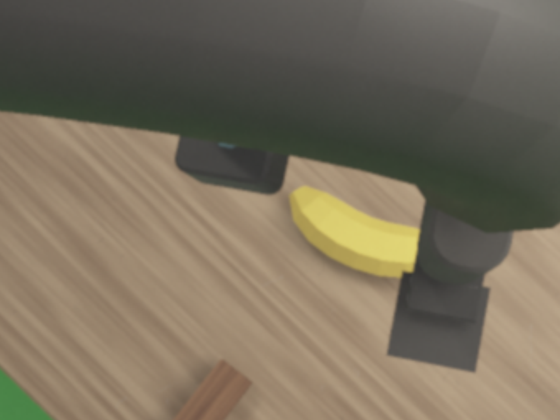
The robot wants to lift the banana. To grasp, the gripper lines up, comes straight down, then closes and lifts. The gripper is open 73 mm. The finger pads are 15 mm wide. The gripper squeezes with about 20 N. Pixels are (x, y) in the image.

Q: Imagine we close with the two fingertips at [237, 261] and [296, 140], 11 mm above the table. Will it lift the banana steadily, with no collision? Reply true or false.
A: false
